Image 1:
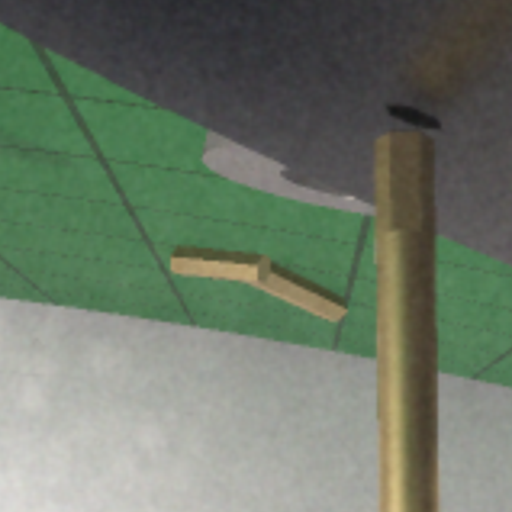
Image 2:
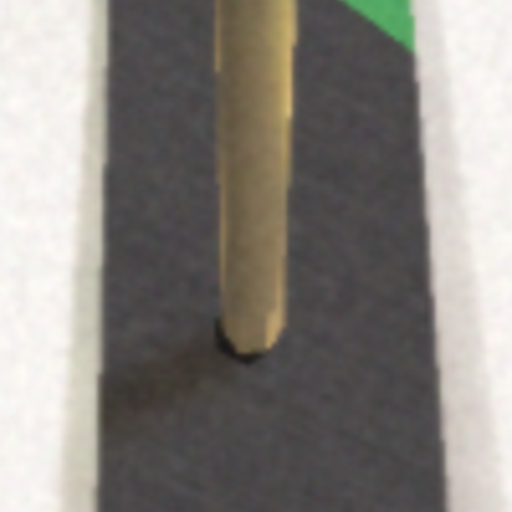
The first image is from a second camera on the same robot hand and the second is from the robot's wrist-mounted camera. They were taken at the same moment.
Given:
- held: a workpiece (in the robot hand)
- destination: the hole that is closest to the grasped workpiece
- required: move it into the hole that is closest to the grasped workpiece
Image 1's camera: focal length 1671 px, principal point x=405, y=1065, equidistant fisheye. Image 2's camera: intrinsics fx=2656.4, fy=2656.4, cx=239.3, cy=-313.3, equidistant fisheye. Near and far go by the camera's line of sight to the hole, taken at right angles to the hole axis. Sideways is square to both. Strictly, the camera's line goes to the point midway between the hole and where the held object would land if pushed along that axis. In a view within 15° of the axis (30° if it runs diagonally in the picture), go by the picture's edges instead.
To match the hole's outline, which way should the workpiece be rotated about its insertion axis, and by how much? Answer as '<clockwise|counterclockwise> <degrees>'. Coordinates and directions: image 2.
clockwise 21

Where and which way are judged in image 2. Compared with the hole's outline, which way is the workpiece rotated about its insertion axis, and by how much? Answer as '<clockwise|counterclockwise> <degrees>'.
counterclockwise 21

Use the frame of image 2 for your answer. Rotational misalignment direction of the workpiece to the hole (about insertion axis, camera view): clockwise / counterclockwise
counterclockwise

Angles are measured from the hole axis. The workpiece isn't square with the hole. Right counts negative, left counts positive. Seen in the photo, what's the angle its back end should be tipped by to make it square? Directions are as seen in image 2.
-14°

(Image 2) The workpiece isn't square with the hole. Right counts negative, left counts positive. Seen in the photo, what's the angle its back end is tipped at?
14°

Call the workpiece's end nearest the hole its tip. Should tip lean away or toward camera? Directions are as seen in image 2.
toward

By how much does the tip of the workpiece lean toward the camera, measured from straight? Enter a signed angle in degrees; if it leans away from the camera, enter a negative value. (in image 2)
-15°
